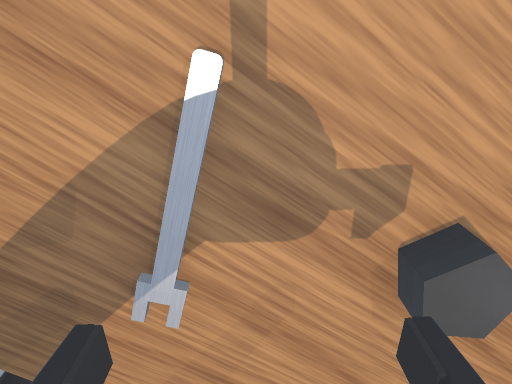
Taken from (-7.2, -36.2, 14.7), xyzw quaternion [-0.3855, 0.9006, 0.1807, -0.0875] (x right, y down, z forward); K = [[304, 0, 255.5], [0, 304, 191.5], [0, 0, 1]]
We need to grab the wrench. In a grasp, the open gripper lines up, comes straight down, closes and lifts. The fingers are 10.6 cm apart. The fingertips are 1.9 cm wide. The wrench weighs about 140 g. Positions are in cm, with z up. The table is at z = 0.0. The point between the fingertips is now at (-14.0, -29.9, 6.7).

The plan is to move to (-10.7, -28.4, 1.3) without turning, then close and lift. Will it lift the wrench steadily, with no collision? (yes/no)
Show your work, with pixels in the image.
Open fingertips: (81, 232) and (291, 228)
Their height above the table: 1.3 cm
Way in: clear.
Between the pads: nothing. They close 0.5 cm short of it.
Answer: no
